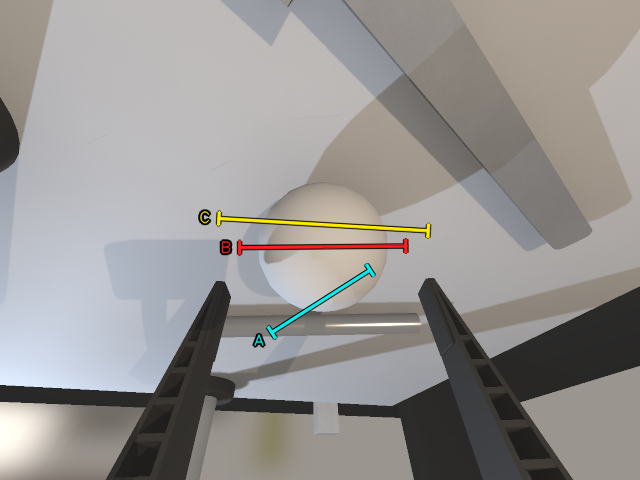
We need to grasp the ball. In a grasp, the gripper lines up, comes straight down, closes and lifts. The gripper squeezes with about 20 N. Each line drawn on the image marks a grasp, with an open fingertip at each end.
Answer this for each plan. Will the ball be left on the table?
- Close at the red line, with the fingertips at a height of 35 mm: No
